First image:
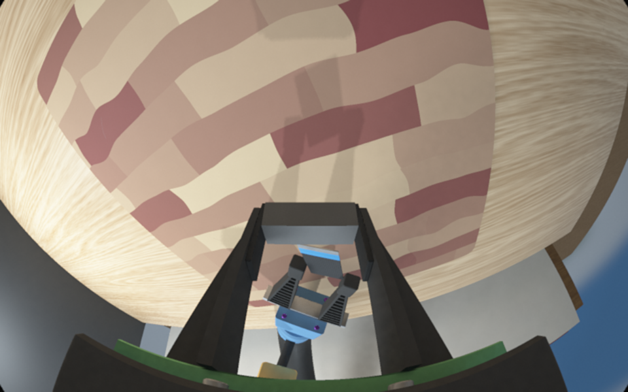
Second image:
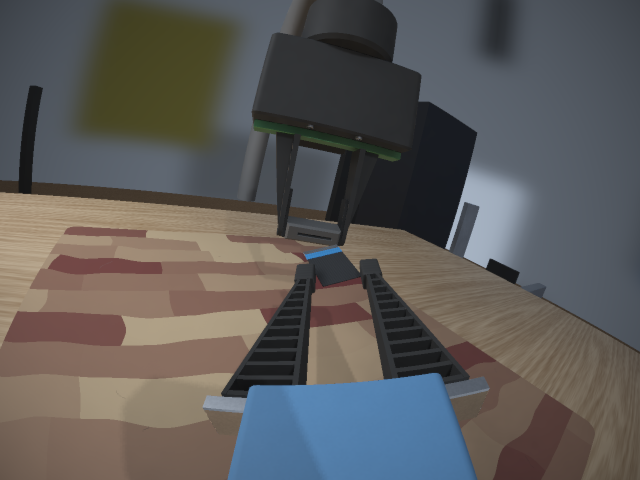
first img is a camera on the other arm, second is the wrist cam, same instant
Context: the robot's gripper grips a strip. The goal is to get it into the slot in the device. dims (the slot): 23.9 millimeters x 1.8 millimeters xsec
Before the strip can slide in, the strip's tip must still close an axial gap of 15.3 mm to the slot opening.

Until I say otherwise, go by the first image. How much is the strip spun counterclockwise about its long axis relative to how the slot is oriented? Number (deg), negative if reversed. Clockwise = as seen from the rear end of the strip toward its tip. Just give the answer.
+18.4
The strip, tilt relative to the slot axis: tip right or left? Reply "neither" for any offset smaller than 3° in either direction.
Left
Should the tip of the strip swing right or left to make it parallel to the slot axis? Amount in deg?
Right, 10.8°
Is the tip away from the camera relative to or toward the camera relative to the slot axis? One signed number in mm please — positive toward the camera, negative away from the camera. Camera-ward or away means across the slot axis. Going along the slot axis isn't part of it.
-1.6
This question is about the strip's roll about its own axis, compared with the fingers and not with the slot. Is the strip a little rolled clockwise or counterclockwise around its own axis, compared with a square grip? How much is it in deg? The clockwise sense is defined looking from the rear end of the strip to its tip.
Clockwise, 0.8°
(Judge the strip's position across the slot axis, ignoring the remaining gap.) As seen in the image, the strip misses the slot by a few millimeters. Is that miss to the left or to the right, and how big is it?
To the right, 2.1 mm
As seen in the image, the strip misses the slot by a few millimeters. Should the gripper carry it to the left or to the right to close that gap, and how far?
To the left, 2.1 mm
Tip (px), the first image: (316, 247)
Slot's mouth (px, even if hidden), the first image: (312, 234)
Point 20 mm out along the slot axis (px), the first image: (312, 254)
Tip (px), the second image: (320, 248)
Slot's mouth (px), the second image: (314, 236)
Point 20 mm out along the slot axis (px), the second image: (318, 249)
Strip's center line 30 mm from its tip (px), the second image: (336, 272)
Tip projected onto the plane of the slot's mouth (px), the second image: (317, 239)
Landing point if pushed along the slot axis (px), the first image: (317, 231)
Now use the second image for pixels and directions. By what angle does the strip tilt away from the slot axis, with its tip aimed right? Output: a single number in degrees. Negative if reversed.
-9.8
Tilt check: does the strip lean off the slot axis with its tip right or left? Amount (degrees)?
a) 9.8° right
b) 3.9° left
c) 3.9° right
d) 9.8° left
d
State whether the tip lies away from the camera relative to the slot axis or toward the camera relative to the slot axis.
Away
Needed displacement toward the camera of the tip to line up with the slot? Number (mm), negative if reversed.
+2.3
